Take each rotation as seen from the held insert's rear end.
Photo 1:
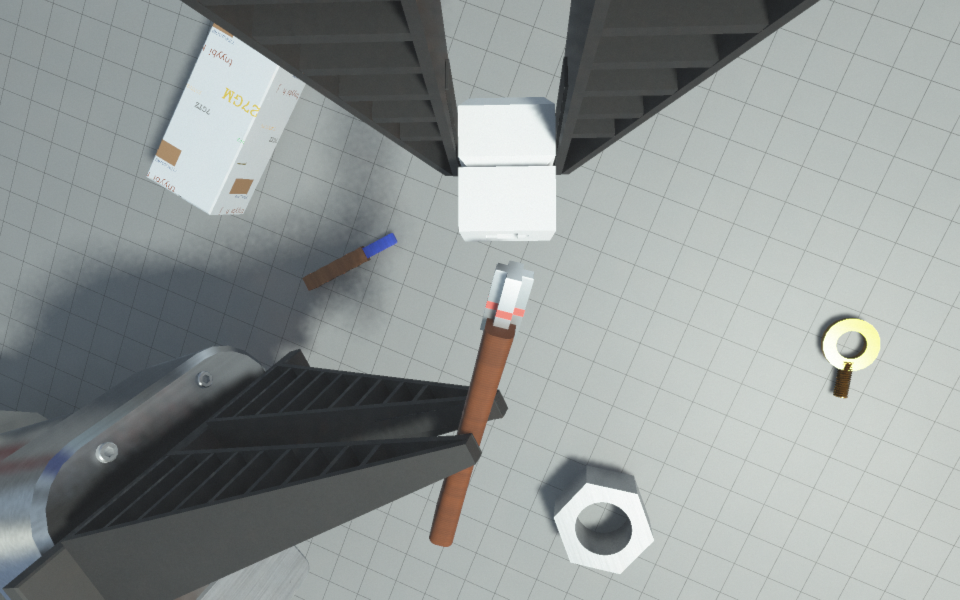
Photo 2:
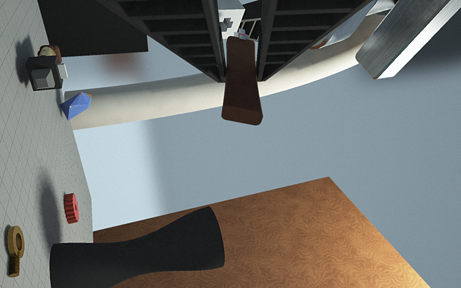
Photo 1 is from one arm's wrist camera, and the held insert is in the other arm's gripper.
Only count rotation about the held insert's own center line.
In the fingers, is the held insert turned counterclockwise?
No
